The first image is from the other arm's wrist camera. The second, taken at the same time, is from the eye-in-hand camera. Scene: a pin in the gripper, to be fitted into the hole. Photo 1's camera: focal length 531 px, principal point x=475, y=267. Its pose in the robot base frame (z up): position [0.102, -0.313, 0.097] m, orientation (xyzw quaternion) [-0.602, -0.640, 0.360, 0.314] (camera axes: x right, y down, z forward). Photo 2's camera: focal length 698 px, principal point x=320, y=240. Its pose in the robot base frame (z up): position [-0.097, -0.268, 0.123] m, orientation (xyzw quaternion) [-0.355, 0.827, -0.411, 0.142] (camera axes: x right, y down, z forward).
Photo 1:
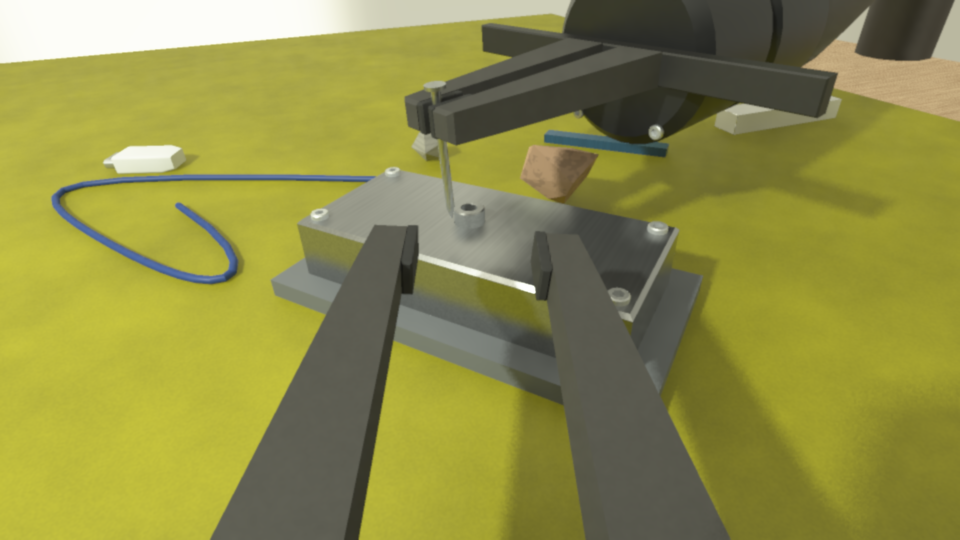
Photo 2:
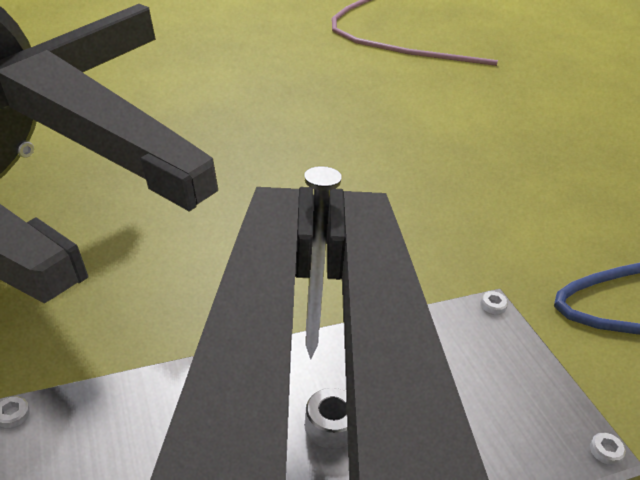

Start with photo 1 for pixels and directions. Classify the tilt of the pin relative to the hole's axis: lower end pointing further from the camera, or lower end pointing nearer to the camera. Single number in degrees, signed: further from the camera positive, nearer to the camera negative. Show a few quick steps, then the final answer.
If it were straight, the pin would be seen about 63° from end-on
It's seen about 60° from end-on
Its top leans 63 - 60 = 3° nearer to the camera, so its lower end points further from the camera
So: 3
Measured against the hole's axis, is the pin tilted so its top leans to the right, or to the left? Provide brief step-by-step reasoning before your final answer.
Lower end at x=451, y=218
30 mm back along its center line: x=439, y=120
If it were straight, that would be at x=445, y=118
The difference has a component of 6.3 px to the left
At about 3.76 px/mm, that's 6.3 / 3.76 = 1.7 mm
Its top leans asin(1.7 / 30) = 3° that way, so its lower end points to the right
So: left
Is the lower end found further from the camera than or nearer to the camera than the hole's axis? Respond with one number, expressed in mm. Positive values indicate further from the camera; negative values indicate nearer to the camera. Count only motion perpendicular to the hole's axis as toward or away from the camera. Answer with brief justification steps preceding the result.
Photo 1: lower end at x=451, y=218, hole at x=469, y=207
Photo 2: lower end at x=310, y=359, hole at x=333, y=408
Let g be the gap along the axis, d the offset away from photo 1's camera, and s the offset to the right in photo 1
s ≈ -5.4 mm
In photo 1 it looks -3.1 mm out along the axis: 0.9 g + 0.44 d + 0.01 s = -3.1
In photo 2 it looks -5.2 mm across the axis (right is positive): 0.85 d - 0.53 s = -5.2
Solving: g = 1.3 mm, d = -9.5 mm
So: -9.5
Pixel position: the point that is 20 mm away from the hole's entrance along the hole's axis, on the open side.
x=466, y=145
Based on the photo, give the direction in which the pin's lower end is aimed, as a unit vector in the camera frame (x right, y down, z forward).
[0.09, 0.81, 0.58]
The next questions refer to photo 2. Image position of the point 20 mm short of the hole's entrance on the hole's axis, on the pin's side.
x=341, y=329
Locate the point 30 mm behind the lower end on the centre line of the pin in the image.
x=319, y=226
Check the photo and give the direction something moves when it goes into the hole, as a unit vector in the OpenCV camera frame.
[-0.06, 0.78, 0.62]
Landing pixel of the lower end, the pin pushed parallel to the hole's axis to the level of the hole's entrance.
x=310, y=364
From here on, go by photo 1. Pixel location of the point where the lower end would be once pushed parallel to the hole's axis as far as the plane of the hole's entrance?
x=452, y=222
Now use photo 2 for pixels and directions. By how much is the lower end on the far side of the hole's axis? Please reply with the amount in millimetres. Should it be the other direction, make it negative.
9.8
